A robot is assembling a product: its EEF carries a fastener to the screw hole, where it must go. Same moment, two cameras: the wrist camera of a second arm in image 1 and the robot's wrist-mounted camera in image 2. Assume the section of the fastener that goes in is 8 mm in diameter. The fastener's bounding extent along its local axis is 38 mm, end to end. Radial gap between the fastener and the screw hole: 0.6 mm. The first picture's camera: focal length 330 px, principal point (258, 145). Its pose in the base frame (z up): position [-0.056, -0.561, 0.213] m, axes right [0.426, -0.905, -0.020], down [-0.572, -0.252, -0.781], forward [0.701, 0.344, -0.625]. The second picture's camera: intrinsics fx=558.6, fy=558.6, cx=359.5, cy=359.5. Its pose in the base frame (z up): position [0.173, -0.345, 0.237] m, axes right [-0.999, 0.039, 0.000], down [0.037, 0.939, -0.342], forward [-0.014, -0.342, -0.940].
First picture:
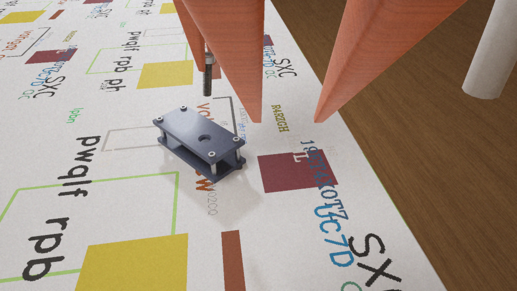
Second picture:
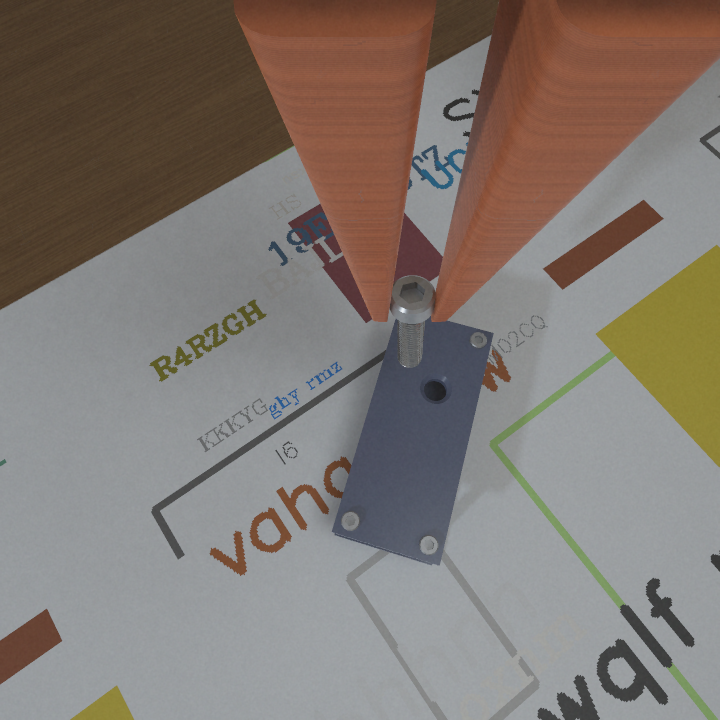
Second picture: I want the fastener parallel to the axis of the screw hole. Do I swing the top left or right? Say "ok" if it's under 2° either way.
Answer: Right

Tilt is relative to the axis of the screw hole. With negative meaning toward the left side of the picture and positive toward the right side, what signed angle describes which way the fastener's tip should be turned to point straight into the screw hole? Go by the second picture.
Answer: -6°

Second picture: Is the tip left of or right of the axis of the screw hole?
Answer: Left

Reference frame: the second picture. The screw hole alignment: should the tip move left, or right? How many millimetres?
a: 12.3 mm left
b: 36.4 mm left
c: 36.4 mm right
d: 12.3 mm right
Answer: d

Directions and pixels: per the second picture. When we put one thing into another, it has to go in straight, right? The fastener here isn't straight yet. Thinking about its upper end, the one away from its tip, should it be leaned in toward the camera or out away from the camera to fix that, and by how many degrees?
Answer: In toward the camera, 5 degrees.

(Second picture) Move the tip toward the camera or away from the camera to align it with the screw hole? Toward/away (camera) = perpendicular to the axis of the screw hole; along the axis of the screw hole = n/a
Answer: Away

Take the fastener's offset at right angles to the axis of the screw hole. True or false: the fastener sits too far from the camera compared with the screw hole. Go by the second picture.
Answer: False
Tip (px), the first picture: (206, 94)
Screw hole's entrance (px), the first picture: (204, 138)
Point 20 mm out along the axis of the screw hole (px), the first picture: (202, 120)
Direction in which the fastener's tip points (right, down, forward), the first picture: [-0.11, 0.78, 0.62]
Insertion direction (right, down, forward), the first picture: [0.02, 0.78, 0.62]
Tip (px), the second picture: (409, 357)
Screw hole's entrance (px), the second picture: (436, 388)
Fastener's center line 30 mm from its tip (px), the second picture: (411, 308)
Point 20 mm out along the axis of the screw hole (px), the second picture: (443, 372)
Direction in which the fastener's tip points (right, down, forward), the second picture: [0.06, 0.45, 0.89]
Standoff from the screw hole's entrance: 38.8 mm
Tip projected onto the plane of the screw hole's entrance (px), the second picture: (401, 392)
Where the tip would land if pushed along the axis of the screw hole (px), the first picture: (211, 130)

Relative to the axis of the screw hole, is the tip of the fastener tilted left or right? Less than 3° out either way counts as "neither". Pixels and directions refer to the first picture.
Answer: Left

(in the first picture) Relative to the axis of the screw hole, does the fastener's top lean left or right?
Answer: Right
